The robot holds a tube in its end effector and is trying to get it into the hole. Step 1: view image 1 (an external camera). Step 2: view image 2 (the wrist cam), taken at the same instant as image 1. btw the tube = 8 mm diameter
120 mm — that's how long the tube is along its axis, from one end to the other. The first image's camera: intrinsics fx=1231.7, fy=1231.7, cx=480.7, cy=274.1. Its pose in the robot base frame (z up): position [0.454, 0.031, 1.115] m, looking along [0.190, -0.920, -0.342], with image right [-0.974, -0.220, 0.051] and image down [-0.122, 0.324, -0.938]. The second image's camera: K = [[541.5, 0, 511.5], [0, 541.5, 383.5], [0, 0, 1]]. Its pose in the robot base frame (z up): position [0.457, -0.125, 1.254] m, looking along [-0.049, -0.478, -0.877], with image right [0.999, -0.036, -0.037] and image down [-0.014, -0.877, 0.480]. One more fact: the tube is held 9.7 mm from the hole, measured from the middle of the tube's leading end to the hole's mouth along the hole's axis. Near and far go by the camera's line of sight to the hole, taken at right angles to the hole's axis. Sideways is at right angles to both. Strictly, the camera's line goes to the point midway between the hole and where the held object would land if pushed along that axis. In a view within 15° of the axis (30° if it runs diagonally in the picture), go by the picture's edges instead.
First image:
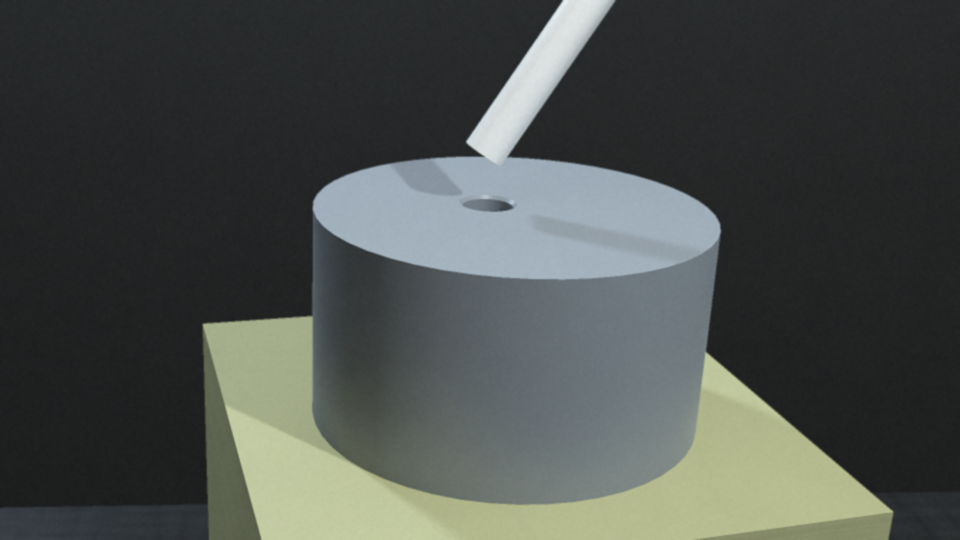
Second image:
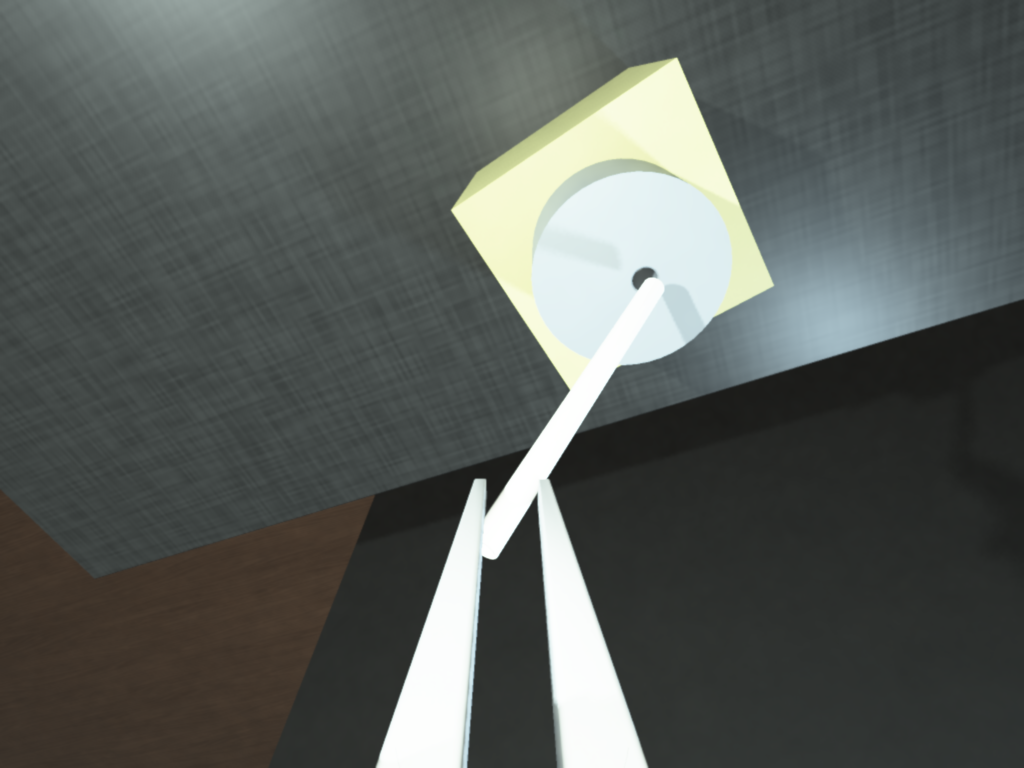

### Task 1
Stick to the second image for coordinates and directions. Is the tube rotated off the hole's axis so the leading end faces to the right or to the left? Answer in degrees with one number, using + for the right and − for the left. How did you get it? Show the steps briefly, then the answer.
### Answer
Leading end at (653,287)
50 mm back along its center line: (599,370)
If it were straight, that would be at (686,341)
The difference has a component of 90.8 px to the left
At about 3.32 px/mm, that's 90.8 / 3.32 = 27.3 mm
Its back end leans asin(27.3 / 50) = 33° that way, so its leading end points to the right
=> 33
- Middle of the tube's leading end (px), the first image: (483,153)
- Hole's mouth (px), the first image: (488,203)
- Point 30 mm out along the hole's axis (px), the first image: (496,47)
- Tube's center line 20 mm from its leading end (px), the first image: (543,66)
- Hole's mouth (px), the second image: (645,280)
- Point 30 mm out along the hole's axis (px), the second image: (660,307)
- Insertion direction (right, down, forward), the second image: [0.04, -0.48, 0.88]
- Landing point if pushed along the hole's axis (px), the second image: (648,279)
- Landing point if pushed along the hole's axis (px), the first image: (480,202)
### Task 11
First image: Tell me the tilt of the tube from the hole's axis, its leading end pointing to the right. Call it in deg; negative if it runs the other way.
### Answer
-32
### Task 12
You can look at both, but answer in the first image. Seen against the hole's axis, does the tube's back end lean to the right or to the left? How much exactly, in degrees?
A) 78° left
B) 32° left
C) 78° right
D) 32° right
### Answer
D
